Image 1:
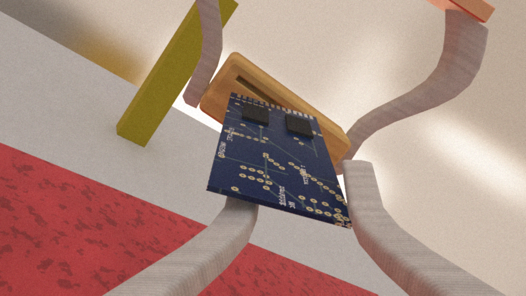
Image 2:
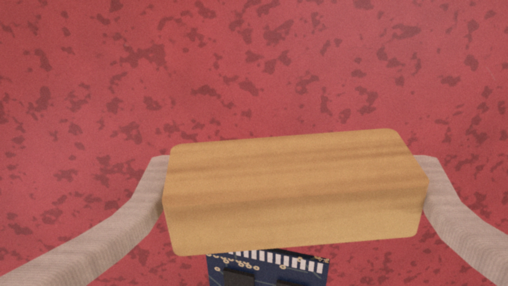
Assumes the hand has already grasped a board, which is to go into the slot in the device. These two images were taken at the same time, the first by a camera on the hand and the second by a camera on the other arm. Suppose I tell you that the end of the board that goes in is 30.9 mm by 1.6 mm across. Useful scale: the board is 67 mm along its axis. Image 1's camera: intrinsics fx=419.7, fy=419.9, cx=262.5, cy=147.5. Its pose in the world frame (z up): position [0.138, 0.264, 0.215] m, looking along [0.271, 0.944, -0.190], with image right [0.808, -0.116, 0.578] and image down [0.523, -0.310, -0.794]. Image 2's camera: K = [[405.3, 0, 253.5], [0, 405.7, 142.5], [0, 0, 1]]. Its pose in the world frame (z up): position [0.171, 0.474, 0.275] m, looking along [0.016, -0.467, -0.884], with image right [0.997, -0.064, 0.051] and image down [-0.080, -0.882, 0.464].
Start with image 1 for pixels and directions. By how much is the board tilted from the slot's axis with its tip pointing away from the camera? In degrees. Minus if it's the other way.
0

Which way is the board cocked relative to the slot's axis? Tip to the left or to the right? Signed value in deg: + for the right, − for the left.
3

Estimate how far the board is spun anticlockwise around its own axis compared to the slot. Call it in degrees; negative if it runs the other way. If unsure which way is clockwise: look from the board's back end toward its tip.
19

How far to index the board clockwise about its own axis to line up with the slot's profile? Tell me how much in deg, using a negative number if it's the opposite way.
19

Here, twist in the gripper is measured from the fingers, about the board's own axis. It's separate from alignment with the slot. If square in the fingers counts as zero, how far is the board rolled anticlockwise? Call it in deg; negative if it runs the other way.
-20
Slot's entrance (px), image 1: (273, 103)
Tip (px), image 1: (273, 106)
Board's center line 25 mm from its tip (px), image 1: (275, 132)
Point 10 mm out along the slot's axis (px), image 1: (275, 111)
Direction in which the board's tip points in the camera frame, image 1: [0.00, -0.40, 0.92]
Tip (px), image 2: (264, 247)
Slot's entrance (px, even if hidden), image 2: (264, 236)
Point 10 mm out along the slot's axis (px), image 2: (266, 264)
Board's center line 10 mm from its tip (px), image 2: (264, 273)
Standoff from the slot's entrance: 3.9 mm
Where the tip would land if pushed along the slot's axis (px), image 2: (264, 236)
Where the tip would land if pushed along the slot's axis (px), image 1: (272, 103)

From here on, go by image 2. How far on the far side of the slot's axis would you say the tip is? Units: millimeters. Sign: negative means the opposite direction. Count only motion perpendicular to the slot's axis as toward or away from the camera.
0.1

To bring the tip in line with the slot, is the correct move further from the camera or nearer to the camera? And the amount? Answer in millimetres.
0.1 mm nearer
